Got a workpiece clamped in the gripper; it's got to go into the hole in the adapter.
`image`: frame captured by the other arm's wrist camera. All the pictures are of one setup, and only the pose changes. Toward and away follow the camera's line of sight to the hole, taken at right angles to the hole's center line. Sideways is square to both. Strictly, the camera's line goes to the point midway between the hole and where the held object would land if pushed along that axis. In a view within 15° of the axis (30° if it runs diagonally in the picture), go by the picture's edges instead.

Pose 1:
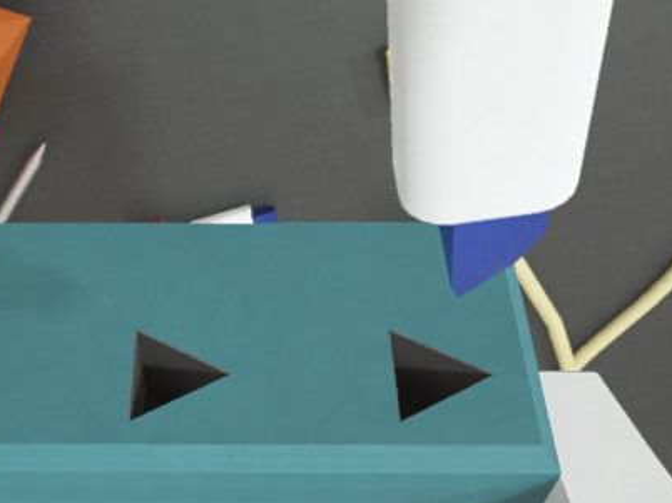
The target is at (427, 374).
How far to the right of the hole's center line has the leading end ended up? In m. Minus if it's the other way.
0.001

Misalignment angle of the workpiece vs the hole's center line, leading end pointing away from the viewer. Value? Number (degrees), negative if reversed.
4

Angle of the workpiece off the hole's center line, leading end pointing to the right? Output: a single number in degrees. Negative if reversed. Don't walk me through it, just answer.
9

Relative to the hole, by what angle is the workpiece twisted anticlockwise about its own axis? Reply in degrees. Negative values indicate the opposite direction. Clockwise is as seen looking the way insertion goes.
1

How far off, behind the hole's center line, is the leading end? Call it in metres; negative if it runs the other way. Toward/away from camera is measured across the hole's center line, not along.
-0.003

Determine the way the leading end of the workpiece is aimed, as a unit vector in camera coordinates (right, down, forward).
[0.19, 0.54, 0.82]

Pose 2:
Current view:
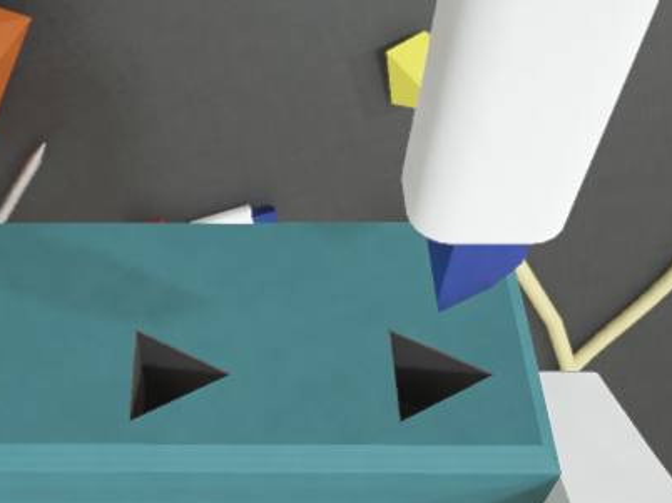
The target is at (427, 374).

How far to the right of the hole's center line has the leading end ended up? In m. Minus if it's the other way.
0.000

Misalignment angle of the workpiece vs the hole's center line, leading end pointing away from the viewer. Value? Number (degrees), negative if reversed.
0

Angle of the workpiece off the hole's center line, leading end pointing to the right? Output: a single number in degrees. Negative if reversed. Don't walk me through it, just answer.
0

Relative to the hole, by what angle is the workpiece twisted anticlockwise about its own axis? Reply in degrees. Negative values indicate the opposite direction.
0

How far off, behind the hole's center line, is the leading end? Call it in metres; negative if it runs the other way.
0.000

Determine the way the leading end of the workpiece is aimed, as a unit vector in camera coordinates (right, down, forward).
[0.02, 0.55, 0.83]

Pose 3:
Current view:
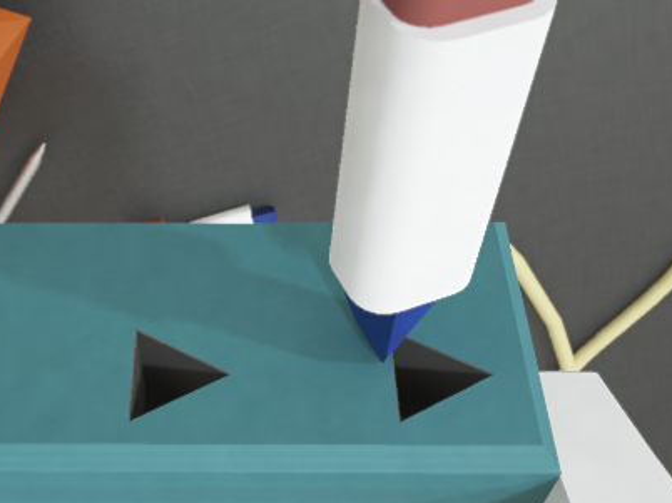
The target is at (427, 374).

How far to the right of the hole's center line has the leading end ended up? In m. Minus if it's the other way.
-0.005

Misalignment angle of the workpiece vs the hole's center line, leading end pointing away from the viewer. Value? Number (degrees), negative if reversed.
-1

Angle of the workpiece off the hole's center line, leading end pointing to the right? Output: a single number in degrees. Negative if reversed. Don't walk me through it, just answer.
0

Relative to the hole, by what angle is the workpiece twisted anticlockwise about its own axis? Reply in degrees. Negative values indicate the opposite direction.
22

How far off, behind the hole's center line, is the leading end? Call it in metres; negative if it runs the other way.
0.003

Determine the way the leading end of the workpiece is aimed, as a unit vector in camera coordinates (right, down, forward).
[0.02, 0.57, 0.82]

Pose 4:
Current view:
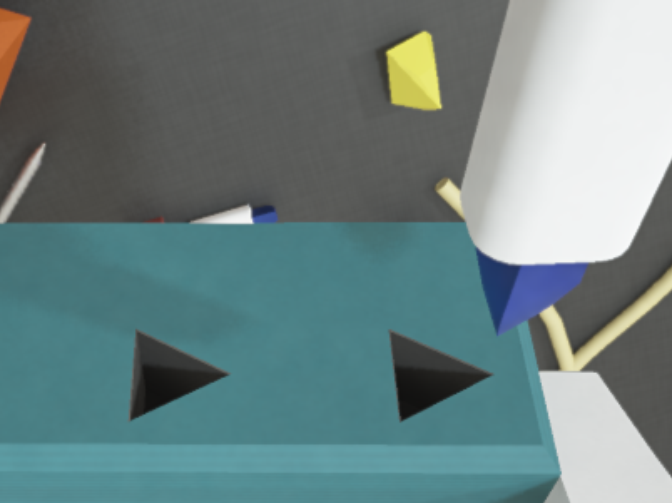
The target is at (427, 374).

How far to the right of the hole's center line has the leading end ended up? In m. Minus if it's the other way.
0.005

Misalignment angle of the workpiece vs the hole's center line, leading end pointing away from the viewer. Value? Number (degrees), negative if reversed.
-2

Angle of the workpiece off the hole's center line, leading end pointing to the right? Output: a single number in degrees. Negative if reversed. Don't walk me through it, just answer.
1

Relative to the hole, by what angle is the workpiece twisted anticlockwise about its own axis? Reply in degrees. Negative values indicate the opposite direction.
3

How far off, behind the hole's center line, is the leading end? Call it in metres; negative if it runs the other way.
-0.001

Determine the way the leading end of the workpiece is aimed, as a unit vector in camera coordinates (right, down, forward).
[0.02, 0.59, 0.81]

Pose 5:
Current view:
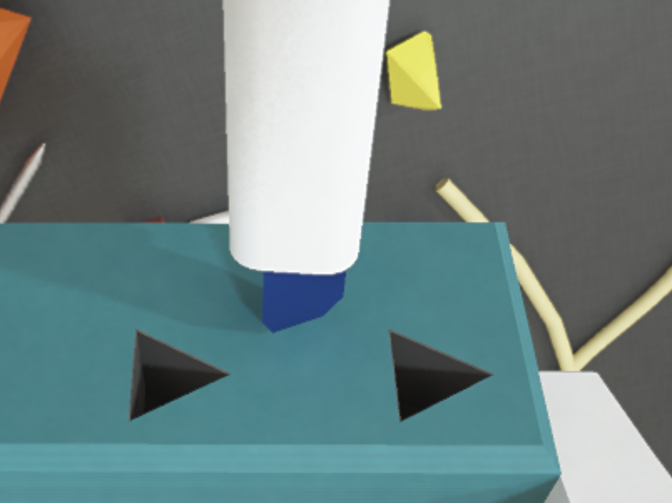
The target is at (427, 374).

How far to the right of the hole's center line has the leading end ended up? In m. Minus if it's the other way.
-0.013

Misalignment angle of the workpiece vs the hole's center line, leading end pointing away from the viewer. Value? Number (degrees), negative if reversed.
-4

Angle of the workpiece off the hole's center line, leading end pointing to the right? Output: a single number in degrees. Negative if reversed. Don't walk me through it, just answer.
2

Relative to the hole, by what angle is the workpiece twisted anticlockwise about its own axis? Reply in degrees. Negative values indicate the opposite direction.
-6

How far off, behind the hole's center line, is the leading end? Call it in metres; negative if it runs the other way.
0.004

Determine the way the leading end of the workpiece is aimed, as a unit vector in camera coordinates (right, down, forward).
[0.03, 0.61, 0.79]

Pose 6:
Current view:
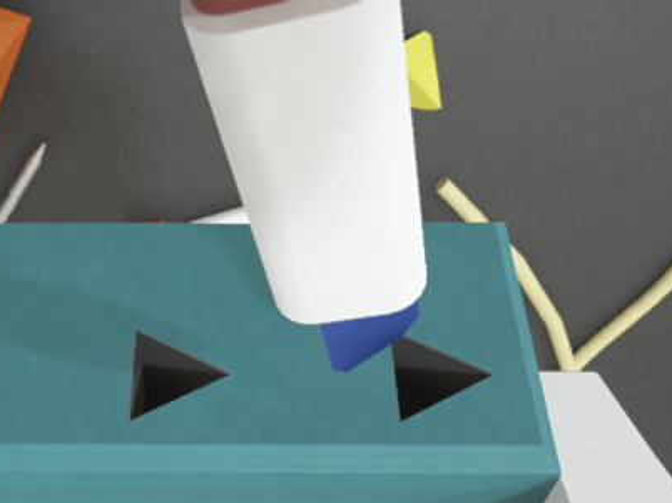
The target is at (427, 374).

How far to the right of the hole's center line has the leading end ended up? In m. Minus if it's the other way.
-0.006

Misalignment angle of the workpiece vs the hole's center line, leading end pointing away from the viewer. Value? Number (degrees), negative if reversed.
6

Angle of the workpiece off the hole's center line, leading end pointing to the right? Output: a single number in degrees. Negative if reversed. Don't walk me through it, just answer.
12

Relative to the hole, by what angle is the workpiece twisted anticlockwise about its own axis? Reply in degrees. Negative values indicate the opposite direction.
0

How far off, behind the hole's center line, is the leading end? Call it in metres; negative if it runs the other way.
-0.004

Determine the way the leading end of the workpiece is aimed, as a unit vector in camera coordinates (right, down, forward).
[0.26, 0.51, 0.82]

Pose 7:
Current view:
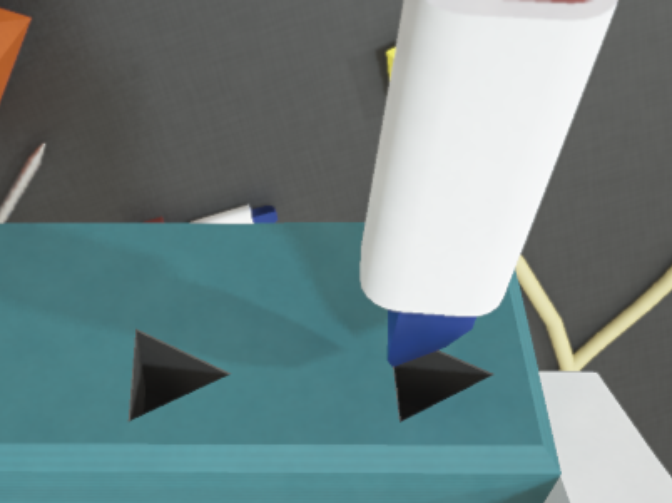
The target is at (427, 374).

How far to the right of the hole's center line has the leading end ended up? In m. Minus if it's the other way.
-0.002

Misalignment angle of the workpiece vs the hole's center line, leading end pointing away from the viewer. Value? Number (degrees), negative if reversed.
0

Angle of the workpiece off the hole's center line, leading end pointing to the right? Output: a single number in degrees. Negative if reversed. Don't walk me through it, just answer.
0

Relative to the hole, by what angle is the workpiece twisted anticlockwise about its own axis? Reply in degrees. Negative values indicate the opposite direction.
-6

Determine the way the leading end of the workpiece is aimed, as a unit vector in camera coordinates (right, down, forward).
[0.01, 0.55, 0.83]

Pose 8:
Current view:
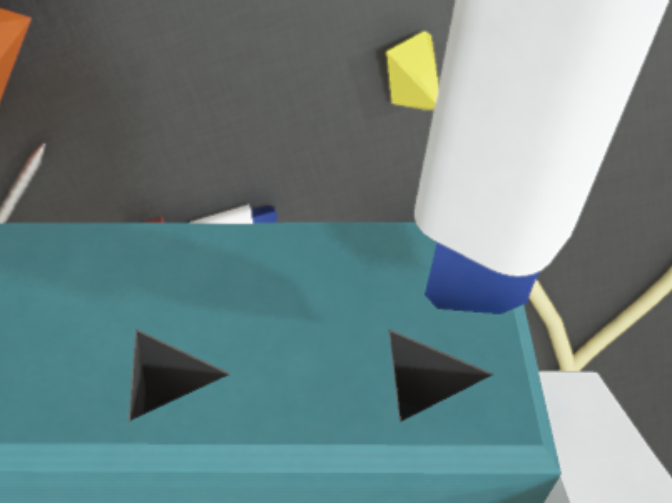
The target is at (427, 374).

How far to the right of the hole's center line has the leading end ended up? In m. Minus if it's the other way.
0.001

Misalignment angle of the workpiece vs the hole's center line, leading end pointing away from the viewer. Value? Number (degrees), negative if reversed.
2

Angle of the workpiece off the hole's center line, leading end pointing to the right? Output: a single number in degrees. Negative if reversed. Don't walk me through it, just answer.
1

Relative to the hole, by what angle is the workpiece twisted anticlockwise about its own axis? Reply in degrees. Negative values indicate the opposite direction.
-38

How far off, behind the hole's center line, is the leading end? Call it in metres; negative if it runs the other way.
0.003

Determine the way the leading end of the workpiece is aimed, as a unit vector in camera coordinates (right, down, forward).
[0.05, 0.52, 0.85]
